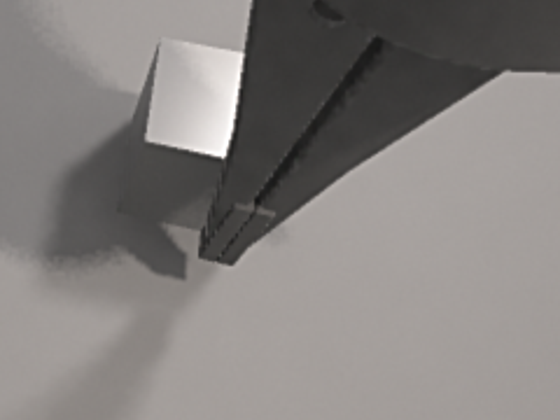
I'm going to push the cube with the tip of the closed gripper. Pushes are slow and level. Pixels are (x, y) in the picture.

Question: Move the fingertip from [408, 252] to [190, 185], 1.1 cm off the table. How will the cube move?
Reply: It slides, and turns clockwise by about 35° (seen from above).

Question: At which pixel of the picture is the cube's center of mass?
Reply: [201, 141]

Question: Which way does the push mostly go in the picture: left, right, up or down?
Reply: left
